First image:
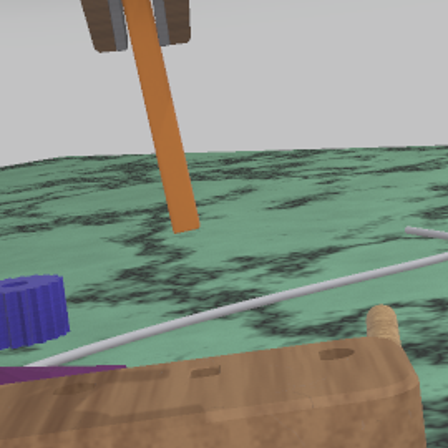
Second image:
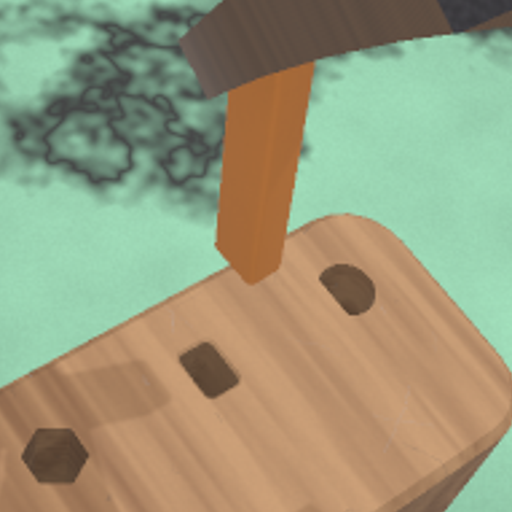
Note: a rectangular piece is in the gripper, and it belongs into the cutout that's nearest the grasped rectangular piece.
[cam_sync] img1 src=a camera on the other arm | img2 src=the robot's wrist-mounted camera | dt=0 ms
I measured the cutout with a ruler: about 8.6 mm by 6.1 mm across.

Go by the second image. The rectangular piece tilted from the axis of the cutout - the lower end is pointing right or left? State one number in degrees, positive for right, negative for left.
5
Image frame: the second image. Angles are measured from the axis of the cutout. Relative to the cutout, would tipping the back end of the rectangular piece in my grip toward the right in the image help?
Yes
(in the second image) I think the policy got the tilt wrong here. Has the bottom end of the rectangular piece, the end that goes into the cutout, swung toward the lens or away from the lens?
away
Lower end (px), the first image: (187, 229)
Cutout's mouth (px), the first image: (204, 371)
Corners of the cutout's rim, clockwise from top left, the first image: (190, 368), (219, 364), (218, 374), (189, 378)
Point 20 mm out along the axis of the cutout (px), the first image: (192, 279)
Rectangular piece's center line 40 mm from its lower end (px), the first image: (145, 42)
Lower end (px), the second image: (247, 256)
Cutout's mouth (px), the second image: (209, 368)
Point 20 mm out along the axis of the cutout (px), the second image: (229, 297)
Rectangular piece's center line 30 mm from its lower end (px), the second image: (266, 107)
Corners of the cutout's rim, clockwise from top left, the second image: (176, 356), (208, 338), (241, 380), (209, 399)
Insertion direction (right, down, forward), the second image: [-0.05, 0.49, 0.87]
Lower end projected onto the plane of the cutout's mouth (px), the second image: (213, 371)
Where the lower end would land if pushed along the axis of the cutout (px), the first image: (205, 372)
